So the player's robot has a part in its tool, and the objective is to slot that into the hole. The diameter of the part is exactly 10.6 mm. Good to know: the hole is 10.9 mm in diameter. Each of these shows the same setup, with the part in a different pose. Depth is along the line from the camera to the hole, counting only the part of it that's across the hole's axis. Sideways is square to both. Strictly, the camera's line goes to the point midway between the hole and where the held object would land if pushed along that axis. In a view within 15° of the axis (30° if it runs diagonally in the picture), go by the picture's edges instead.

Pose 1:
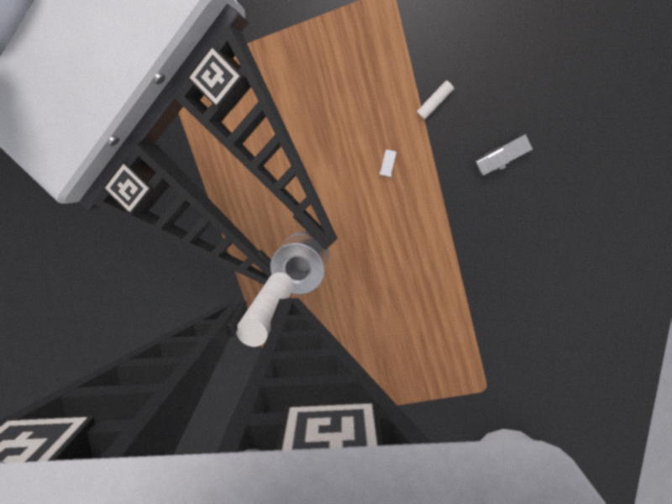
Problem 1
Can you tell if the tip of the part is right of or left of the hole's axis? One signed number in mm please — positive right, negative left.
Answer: -2.7
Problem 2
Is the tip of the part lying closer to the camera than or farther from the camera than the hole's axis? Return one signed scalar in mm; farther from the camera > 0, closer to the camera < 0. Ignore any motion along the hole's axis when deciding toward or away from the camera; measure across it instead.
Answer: 5.2
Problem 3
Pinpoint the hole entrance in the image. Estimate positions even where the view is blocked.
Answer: (296, 269)
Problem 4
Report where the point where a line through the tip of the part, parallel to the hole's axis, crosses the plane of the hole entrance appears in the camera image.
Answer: (285, 275)
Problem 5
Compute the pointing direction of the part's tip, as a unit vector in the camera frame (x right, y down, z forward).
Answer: [0.14, -0.36, 0.92]

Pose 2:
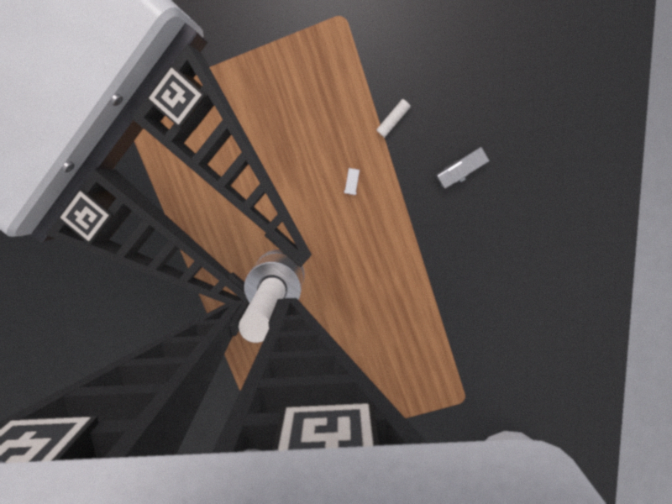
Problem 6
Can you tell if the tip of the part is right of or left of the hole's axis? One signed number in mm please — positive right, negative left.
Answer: 0.1
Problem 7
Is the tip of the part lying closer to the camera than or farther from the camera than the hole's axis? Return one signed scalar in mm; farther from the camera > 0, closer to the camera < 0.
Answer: -0.1
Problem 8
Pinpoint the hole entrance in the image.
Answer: (272, 289)
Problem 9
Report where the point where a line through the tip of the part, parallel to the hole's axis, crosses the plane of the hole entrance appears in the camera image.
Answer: (272, 289)
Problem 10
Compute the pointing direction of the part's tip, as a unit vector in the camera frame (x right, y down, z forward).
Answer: [0.00, -0.24, 0.97]

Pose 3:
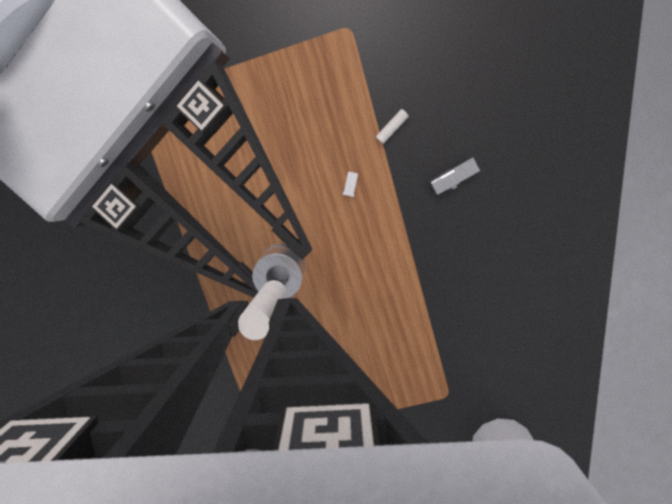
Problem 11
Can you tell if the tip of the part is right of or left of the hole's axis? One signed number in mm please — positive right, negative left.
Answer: 1.6
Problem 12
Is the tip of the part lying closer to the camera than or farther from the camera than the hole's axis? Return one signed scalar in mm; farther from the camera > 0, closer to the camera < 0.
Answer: -2.4
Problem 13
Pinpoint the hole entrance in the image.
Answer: (277, 277)
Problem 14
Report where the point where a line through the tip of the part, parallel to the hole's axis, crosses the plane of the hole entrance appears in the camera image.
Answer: (282, 274)
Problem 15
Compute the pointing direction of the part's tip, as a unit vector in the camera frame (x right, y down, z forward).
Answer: [0.03, -0.18, 0.98]

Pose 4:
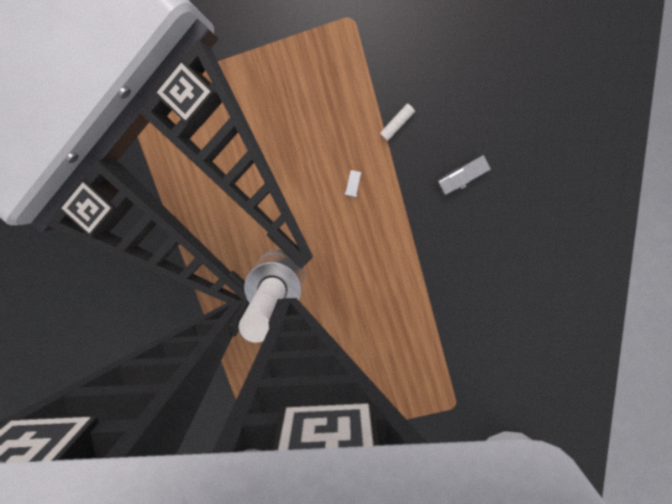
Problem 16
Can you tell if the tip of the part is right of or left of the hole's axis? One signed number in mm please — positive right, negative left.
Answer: 0.0
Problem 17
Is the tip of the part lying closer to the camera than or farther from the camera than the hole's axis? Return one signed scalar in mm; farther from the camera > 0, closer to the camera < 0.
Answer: 0.0
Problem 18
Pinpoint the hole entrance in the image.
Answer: (272, 289)
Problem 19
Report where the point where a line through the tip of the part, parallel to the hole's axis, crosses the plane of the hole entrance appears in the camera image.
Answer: (272, 289)
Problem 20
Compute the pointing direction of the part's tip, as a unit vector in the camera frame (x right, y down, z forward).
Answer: [0.00, -0.24, 0.97]

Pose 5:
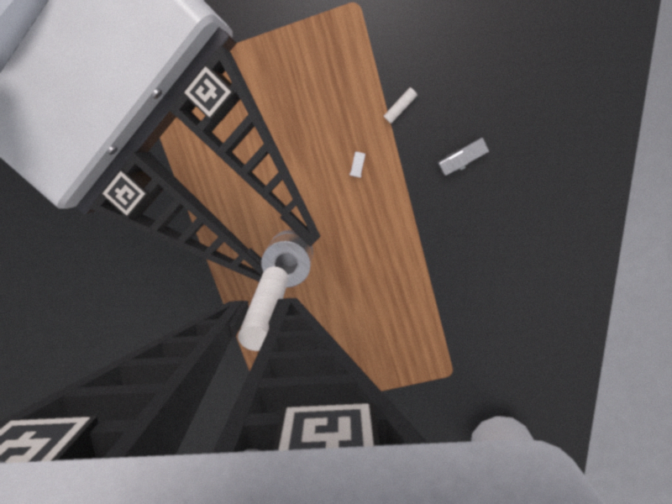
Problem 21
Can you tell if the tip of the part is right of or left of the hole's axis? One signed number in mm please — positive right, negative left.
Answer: -2.0
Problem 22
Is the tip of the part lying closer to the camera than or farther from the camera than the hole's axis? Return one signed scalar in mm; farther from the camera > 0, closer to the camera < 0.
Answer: -4.3
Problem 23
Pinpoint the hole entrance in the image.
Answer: (285, 264)
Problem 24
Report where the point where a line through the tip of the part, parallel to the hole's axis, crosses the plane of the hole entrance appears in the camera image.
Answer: (285, 255)
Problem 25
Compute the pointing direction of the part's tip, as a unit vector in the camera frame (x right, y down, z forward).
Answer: [0.07, -0.49, 0.87]

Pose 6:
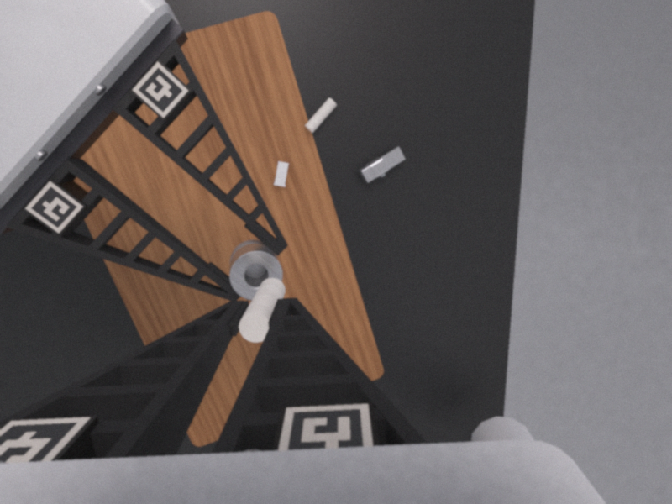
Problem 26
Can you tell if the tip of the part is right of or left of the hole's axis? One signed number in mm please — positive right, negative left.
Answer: 5.2
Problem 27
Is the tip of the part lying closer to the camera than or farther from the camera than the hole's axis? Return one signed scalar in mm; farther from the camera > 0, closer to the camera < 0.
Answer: 1.5
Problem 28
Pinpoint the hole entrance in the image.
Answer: (256, 276)
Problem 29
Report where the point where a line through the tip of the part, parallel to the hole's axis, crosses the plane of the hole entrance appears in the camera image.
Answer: (268, 276)
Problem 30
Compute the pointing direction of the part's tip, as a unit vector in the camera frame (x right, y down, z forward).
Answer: [0.00, -0.24, 0.97]

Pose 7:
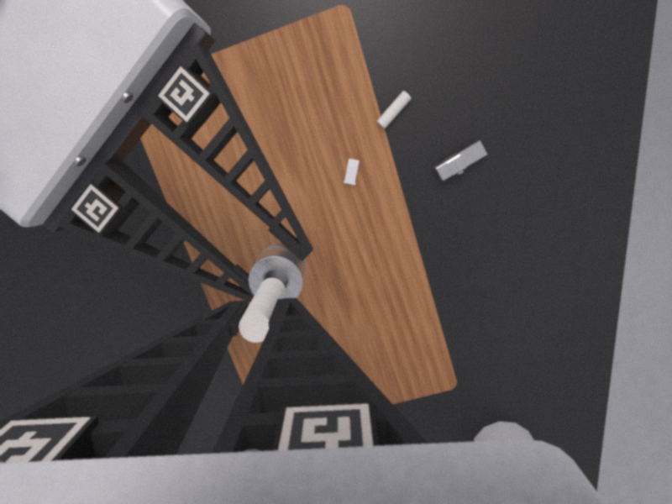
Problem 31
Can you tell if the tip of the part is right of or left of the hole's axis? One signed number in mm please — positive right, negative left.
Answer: 0.1
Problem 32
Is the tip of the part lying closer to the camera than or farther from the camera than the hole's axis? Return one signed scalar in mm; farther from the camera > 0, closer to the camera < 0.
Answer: -0.1
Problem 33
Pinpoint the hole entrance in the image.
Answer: (275, 282)
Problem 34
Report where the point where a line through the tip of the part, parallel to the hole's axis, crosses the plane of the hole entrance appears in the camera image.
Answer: (275, 282)
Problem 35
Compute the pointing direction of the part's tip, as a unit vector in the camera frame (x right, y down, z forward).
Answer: [0.00, -0.24, 0.97]

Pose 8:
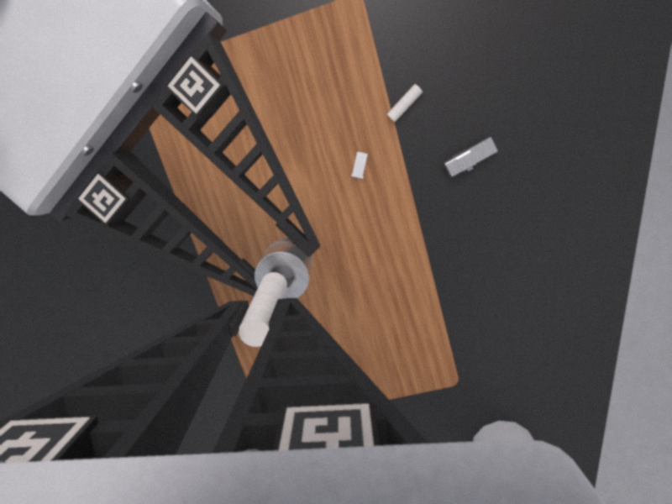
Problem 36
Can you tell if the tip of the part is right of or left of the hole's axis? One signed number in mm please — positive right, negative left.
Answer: -1.9
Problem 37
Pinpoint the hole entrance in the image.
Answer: (281, 278)
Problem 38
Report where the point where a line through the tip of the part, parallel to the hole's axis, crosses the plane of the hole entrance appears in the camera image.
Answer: (277, 276)
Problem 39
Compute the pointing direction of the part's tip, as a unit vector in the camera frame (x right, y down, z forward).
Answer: [0.04, -0.36, 0.93]
